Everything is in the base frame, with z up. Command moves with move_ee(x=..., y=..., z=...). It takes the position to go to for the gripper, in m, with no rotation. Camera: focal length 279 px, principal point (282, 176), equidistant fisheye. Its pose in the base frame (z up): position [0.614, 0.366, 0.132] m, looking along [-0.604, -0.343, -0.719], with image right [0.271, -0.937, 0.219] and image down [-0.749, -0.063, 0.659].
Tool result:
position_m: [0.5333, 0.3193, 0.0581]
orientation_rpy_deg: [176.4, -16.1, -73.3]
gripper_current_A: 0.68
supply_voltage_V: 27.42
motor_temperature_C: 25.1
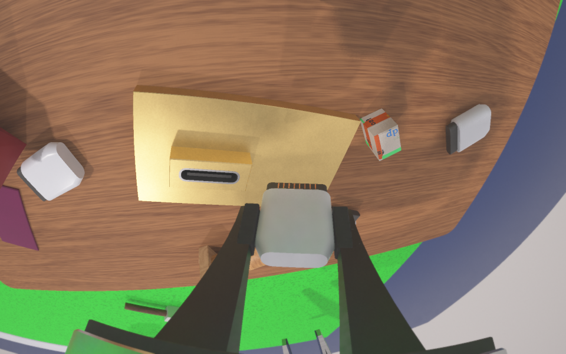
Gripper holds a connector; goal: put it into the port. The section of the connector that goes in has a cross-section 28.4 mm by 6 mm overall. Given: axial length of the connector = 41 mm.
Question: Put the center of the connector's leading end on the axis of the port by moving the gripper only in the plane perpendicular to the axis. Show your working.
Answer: Now at [0.5333, 0.3193, 0.0581]
Move by [-0.0108, 0.0395, 0.0000]
x: 0.5333 - 0.0108 = 0.5225
y: 0.3193 + 0.0395 = 0.3588
z: 0.0581 + 0.0000 = 0.0581
Final answer: move_ee(x=0.5225, y=0.3588, z=0.0581)
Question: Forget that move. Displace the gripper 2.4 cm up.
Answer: move_ee(x=0.5333, y=0.3193, z=0.0821)
